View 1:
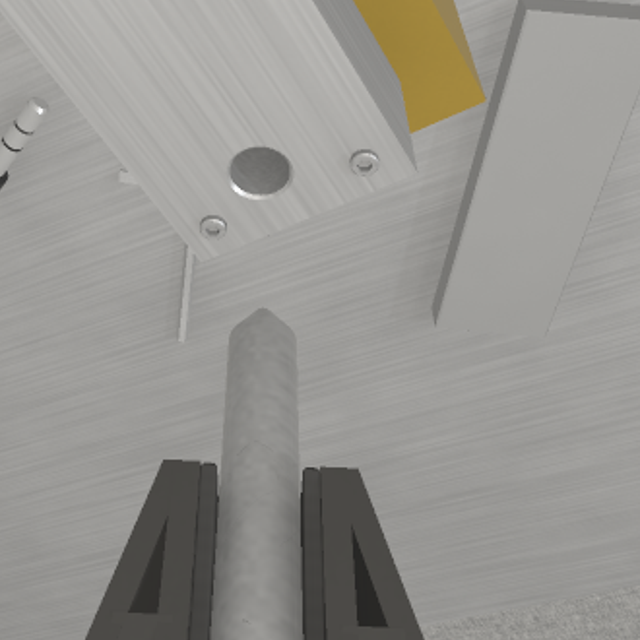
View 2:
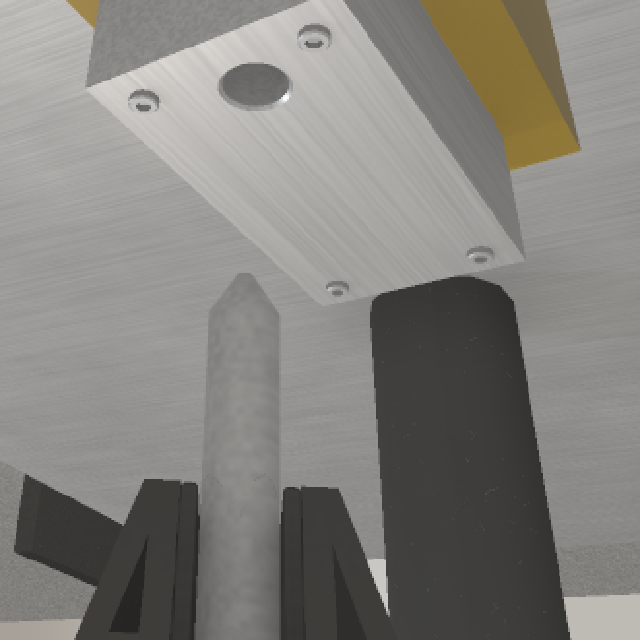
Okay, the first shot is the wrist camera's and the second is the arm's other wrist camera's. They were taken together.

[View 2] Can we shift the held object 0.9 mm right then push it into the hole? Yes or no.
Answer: No. Tilt the held object's back end 3° toward the camera, pivoting on its tip. Then make that move, and guide it straight in.
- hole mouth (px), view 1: (259, 173)
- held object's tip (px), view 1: (263, 314)
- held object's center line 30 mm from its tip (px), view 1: (258, 540)
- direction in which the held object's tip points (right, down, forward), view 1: [0.07, -0.51, 0.85]
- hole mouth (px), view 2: (255, 87)
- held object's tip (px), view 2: (244, 276)
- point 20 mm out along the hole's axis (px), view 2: (253, 221)
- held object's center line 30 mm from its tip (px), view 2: (238, 571)
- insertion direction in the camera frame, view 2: [0.06, -0.80, 0.60]
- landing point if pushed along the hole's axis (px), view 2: (248, 87)
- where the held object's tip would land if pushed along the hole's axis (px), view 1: (266, 174)
